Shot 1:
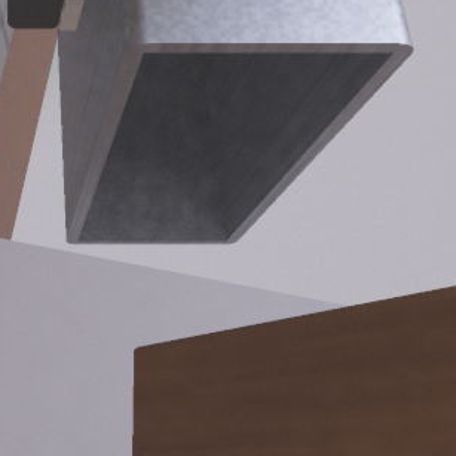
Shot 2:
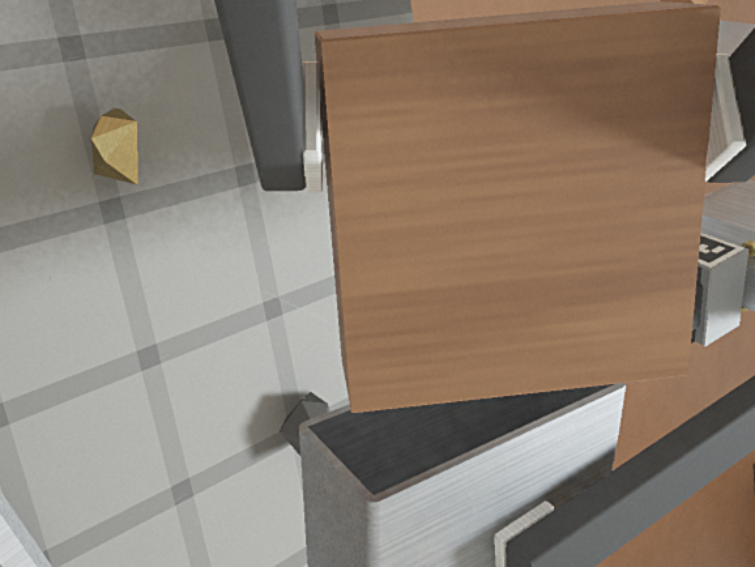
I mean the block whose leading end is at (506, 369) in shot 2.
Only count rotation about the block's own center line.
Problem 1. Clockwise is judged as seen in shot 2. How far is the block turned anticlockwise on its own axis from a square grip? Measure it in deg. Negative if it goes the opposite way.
4

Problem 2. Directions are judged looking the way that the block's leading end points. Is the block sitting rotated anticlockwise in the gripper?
Yes

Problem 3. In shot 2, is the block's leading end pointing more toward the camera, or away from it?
Away
